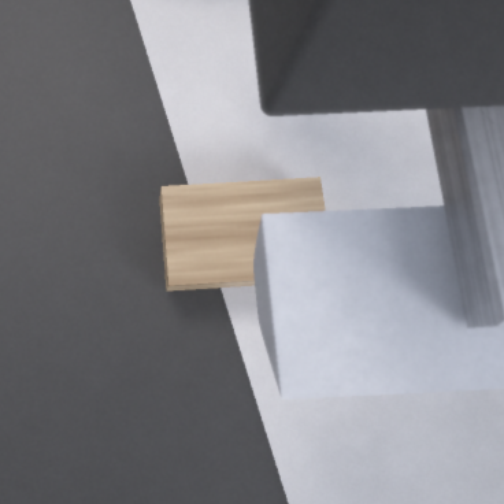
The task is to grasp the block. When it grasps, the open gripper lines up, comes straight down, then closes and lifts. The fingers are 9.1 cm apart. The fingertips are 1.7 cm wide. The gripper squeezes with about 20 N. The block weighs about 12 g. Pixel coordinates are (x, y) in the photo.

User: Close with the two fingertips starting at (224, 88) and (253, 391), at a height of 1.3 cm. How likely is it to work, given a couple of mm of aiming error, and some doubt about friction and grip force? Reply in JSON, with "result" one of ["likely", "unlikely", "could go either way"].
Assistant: {"result": "could go either way"}
